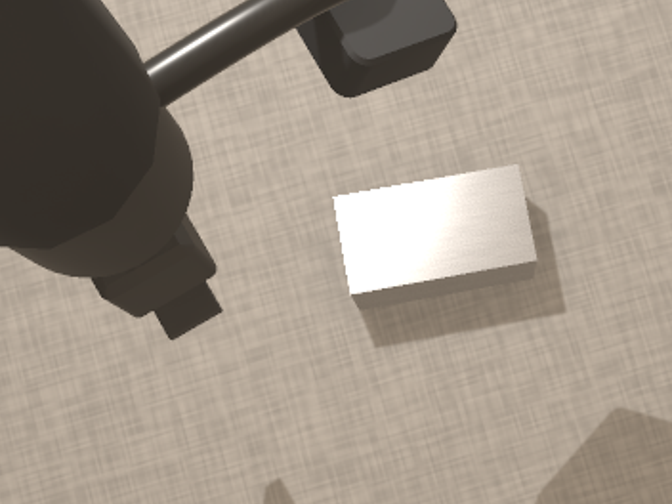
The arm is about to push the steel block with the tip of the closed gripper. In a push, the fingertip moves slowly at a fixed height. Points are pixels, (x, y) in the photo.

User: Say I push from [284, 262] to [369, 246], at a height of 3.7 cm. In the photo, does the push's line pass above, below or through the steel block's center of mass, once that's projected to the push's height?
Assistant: Through it

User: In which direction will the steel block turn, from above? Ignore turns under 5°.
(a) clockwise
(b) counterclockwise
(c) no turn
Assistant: c
